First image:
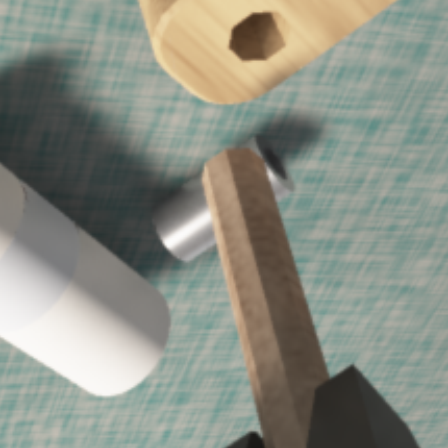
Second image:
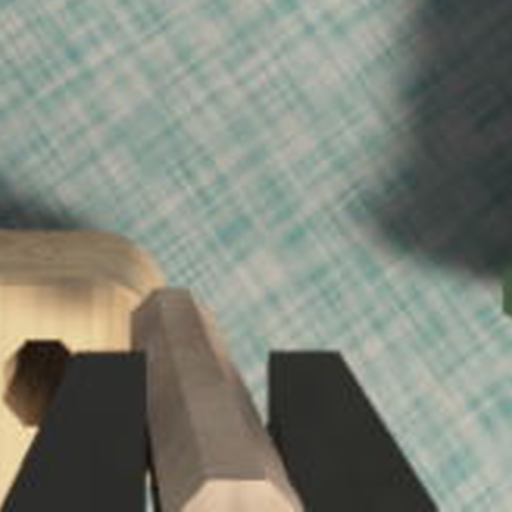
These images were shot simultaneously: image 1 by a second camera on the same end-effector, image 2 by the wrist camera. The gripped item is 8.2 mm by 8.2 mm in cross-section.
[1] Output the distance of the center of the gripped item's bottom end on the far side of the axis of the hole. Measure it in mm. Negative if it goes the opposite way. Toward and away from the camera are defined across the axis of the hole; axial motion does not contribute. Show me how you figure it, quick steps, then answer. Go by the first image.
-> The first image: tip at (232, 169), hole at (259, 36)
The second image: tip at (171, 331), hole at (42, 383)
Let g be the gap along the axis, d the offset away from the first image's camera, and s the offset to the right in the first image
s ≈ -10.0 mm
In the first image it looks 15.3 mm out along the axis: 0.67 g + 0.74 d + 0.04 s = 15.3
In the second image it looks -8.5 mm out along the axis: 0.21 g - 0.98 d - 0.01 s = -8.5
Solving: g = 11.1 mm, d = 11.2 mm
Answer: 11.2

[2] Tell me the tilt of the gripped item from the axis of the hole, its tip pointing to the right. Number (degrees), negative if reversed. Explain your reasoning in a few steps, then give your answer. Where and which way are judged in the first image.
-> Tip at (232, 169)
30 mm back along its center line: (285, 362)
If it were straight, that would be at (297, 357)
The difference has a component of 13.8 px to the left
At about 8.79 px/mm, that's 13.8 / 8.79 = 1.6 mm
Its rear end leans asin(1.6 / 30) = 3° that way, so its tip points to the right
Answer: 3
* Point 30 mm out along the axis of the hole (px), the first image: (328, 196)
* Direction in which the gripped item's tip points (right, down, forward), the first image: [-0.23, -0.61, 0.76]
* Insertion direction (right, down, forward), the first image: [-0.28, -0.59, 0.75]
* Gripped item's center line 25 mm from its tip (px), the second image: (189, 392)
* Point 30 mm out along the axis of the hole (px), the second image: (15, 459)
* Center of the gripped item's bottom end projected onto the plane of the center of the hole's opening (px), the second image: (170, 312)
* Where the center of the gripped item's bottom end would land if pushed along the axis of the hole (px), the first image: (214, 115)
